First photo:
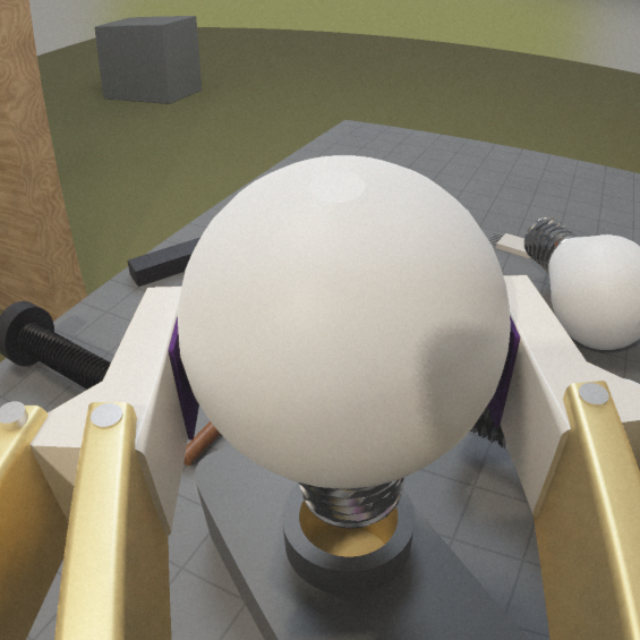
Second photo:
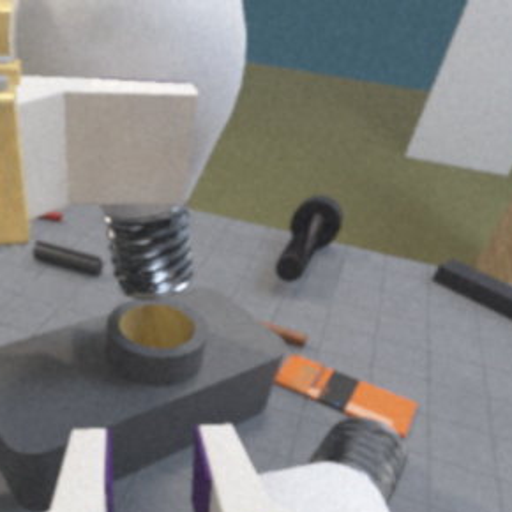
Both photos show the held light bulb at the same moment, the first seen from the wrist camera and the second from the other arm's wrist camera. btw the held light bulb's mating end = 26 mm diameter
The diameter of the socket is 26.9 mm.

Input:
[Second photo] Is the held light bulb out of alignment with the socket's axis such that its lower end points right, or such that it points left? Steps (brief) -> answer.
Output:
Lower end at [153, 280]
50 mm back along its center line: [133, 102]
If it were straight, that would be at [169, 103]
The difference has a component of 36.7 px left
At about 3.92 px/mm, that's 36.7 / 3.92 = 9.4 mm
Its back end leans asin(9.4 / 50) = 11° that way, so its lower end points right
Final answer: right
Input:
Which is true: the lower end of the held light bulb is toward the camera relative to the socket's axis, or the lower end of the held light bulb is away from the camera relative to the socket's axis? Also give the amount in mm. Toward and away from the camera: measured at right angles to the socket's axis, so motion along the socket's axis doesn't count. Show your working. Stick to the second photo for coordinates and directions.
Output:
The second photo: lower end at [153, 280], socket at [157, 325]
The first photo: lower end at [351, 483], socket at [348, 515]
Let g be the gap along the axis, d the offset away from the second photo's camera, and s the offset to the right in the second photo
s ≈ -2.6 mm
In the second photo it looks 14.0 mm out along the axis: 0.83 g + 0.56 d + 0.01 s = 14.0
In the first photo it looks 0.5 mm across the axis (right is positive): -1.0 d + 0.1 s = 0.5
Solving: g = 17.4 mm, d = -0.8 mm
Final answer: toward, 0.8 mm
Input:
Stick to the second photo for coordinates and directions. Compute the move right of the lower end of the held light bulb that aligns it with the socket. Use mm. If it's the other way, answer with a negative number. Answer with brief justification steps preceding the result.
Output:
Lower end at [153, 280], socket at [157, 325]
Gap along the axis ≈ 17.5 mm
Pushed straight in, it lands at [149, 325]
Its miss has a component of 7.5 px left
Scale that way ≈ 2.84 px/mm
Offset = 7.5 / 2.84 = 2.6 mm
Final answer: 2.6
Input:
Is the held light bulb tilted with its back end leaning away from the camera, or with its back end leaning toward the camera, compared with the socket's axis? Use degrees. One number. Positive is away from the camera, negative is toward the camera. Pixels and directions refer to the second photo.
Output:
1
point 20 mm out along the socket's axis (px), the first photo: [349, 469]
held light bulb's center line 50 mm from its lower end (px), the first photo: [345, 355]
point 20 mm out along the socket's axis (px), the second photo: [162, 273]
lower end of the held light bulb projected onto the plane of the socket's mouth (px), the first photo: [350, 523]
